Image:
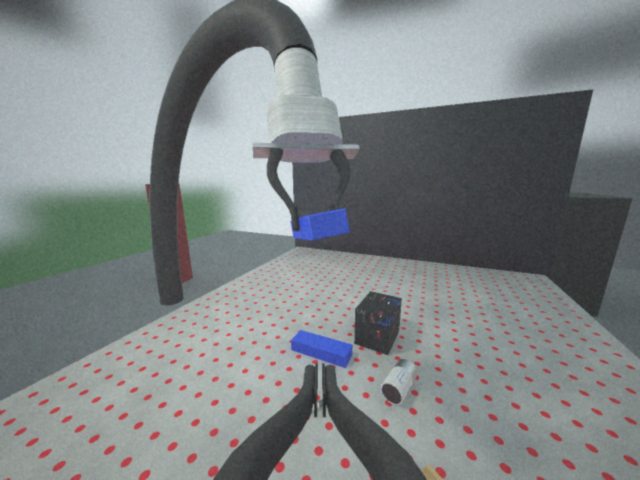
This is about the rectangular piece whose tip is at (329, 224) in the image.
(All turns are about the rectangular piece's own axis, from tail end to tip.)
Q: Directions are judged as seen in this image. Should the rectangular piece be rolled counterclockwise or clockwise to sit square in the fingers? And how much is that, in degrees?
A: clockwise, 7.6 deg
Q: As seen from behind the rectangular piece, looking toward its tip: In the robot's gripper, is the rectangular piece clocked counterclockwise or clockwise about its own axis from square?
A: clockwise
